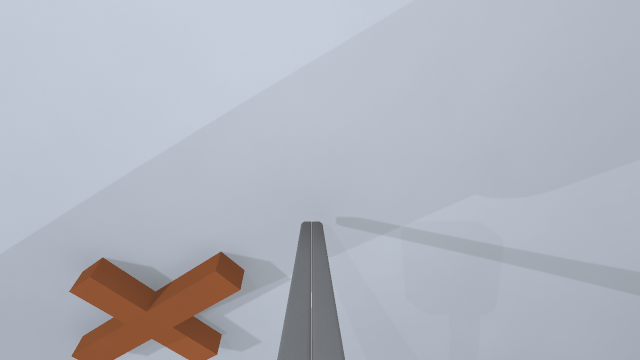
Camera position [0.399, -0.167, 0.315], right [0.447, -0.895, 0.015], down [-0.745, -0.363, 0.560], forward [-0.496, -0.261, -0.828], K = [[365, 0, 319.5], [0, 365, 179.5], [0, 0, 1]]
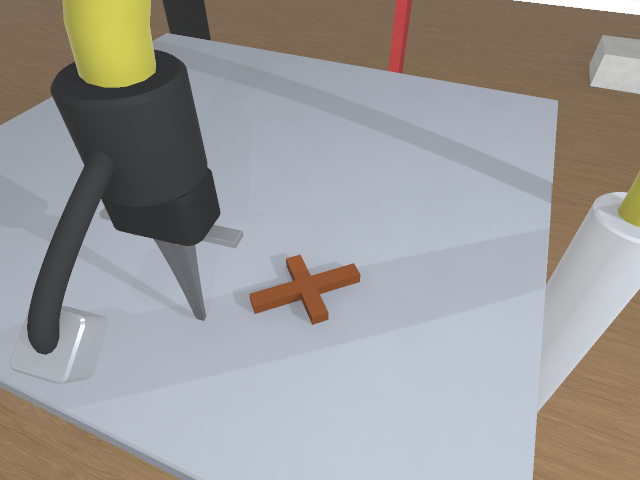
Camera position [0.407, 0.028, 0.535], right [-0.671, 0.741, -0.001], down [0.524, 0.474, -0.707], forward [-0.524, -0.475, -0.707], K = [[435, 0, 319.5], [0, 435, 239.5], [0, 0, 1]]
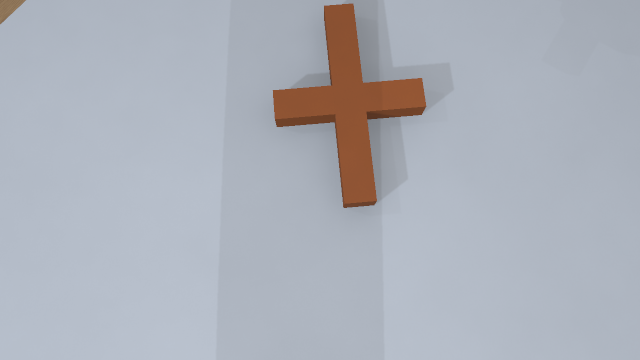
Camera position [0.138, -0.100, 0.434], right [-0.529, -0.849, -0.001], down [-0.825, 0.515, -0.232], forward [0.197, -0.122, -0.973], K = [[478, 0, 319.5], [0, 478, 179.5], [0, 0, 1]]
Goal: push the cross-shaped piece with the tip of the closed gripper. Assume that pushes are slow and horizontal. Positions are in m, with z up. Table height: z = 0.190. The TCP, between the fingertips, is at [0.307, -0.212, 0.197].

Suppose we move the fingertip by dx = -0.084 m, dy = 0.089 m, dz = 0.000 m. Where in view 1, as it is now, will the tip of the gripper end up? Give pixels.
[66, 283]

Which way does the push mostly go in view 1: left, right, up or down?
left

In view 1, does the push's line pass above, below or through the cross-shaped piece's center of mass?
Above it

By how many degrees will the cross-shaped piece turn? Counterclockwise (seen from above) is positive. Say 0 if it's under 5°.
23
